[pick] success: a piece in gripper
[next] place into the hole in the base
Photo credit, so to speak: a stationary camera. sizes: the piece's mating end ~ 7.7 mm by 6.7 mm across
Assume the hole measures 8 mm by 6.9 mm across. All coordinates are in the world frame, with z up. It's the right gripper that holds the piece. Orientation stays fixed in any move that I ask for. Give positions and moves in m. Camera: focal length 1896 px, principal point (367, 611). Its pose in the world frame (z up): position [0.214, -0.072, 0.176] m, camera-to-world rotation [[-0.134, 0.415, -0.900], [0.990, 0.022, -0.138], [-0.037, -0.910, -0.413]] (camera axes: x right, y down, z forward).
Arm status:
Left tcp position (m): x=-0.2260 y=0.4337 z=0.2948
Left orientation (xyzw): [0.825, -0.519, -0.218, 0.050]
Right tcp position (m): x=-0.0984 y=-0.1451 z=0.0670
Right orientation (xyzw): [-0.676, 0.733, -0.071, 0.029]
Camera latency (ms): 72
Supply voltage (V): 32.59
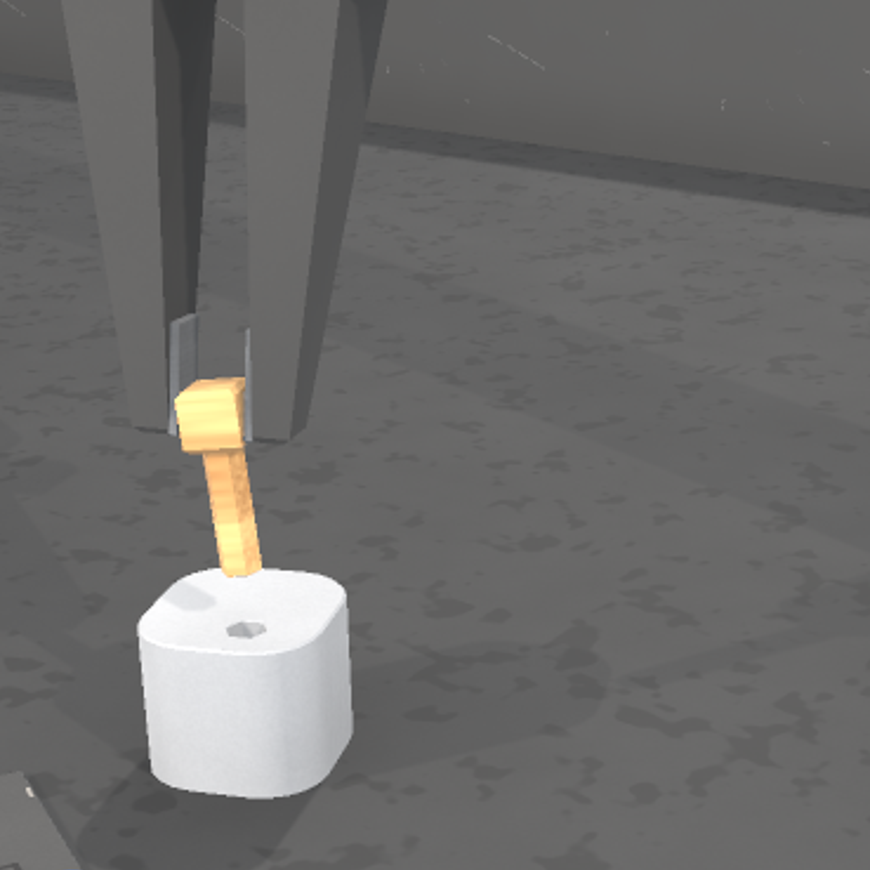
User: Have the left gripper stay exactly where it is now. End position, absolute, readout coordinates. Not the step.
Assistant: x=-0.2260 y=0.4337 z=0.2948
